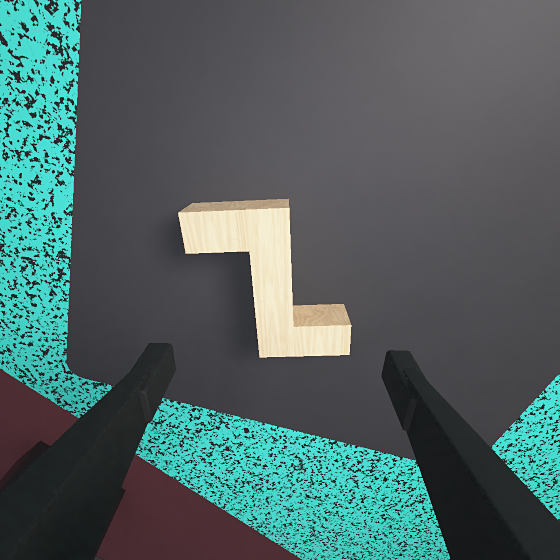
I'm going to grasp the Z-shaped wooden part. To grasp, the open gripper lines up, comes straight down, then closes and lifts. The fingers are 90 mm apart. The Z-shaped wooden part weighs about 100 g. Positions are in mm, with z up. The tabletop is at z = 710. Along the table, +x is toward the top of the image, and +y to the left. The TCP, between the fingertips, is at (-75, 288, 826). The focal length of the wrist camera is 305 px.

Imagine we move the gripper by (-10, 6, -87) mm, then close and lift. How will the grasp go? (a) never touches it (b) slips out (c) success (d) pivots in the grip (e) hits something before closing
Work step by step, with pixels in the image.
Open fingertips: (209, 287) and (336, 291)
Their height above the table: 29 mm
Way in: clear.
The fingers overlap it by 3 mm from their tips.
Width at the pads: 27 mm
Once gripped, the pads press on it head-on.
Weight: about 100 g
Center of mass: (273, 281), 0 mm horizontally from the middle of where it's gripped
The pads can hold that.
Answer: c

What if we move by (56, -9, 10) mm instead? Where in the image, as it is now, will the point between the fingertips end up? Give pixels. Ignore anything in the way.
(305, 244)

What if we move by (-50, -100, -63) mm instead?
(427, 359)
